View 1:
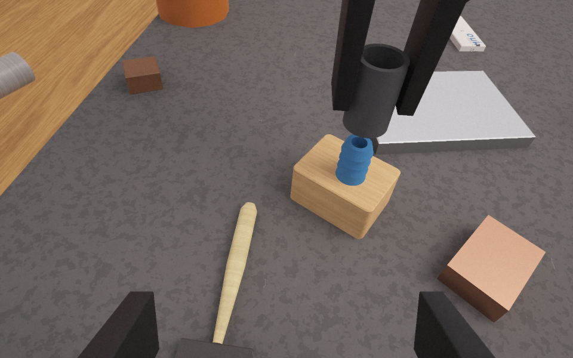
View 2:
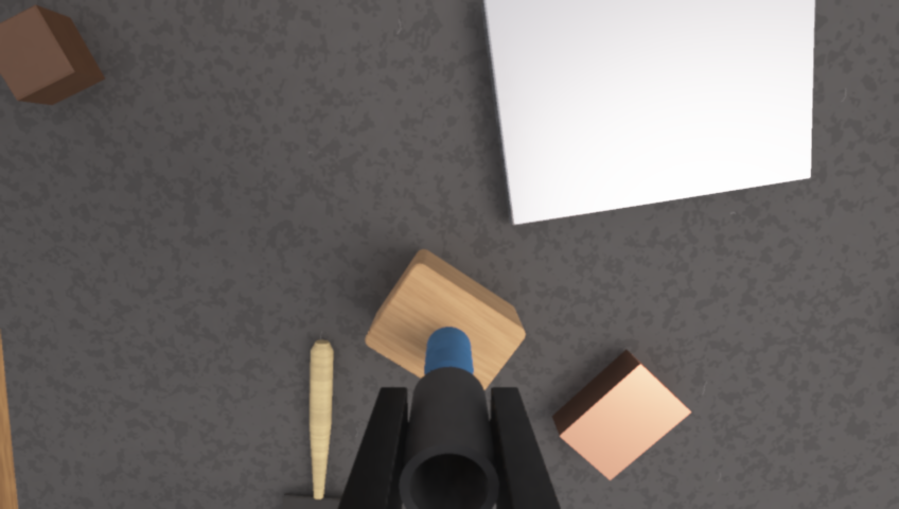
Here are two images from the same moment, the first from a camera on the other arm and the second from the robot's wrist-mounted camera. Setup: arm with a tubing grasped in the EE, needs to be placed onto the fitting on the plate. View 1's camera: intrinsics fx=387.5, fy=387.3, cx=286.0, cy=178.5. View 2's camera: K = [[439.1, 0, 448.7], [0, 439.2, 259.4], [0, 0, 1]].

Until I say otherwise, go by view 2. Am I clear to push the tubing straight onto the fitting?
Yes. It's lined up and straight, so guide it straight on.
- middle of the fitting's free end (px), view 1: x=359, y=142
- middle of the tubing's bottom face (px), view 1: x=365, y=123
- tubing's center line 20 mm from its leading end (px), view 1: x=375, y=85
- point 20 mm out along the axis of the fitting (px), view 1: x=368, y=108
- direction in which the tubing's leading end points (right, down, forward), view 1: [-0.06, 0.66, 0.75]
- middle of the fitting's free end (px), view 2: x=448, y=378
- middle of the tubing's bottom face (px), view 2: x=449, y=399
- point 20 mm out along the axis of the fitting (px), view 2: x=448, y=417
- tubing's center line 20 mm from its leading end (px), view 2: x=449, y=446
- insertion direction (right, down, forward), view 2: [0.00, -0.23, 0.97]
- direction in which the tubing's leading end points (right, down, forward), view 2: [0.00, -0.23, 0.97]
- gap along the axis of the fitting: 12 mm
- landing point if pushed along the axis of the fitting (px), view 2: x=449, y=378
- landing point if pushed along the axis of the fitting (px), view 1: x=359, y=142

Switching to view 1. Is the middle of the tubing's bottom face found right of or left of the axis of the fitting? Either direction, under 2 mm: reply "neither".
neither
